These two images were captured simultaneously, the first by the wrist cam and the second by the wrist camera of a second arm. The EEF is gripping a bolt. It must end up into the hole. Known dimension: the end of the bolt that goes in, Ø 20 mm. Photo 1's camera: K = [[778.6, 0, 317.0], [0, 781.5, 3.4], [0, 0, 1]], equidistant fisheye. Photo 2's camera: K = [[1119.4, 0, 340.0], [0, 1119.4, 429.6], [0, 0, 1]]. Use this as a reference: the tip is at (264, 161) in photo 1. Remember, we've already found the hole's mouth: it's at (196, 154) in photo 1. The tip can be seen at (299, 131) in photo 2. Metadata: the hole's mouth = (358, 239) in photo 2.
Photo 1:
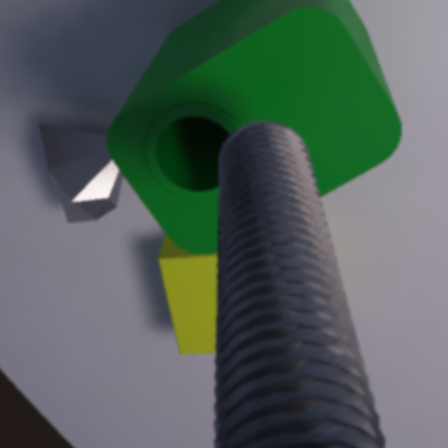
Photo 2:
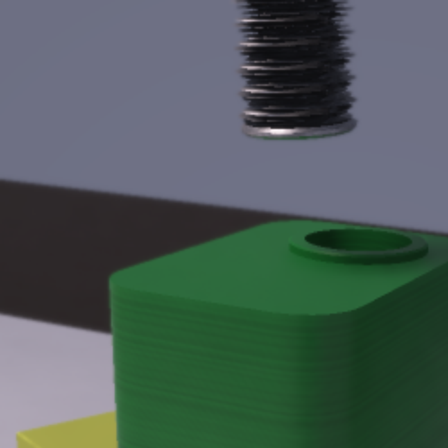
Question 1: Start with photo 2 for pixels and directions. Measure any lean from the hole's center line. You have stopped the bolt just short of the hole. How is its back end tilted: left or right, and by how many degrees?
Left, 3.9°
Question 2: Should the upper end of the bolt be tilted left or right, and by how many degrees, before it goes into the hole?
Right, 3.9 degrees
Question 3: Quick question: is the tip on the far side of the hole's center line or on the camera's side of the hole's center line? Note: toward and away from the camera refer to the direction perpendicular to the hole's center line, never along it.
camera's side
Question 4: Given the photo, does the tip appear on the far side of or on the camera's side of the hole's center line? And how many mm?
camera's side, 16 mm
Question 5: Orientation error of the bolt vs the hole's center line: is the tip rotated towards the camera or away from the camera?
away
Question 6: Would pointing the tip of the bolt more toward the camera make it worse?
No
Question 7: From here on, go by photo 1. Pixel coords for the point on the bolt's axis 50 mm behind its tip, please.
(278, 285)
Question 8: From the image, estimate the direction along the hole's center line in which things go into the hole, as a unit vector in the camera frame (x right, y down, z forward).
[-0.03, -0.20, 0.98]
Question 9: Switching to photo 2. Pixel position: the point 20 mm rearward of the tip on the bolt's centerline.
(292, 2)
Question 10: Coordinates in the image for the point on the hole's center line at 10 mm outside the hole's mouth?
(360, 185)
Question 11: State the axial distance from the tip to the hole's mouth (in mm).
21 mm
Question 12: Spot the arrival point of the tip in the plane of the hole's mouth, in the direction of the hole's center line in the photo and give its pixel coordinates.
(297, 256)
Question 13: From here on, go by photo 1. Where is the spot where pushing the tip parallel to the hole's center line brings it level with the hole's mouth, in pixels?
(268, 126)
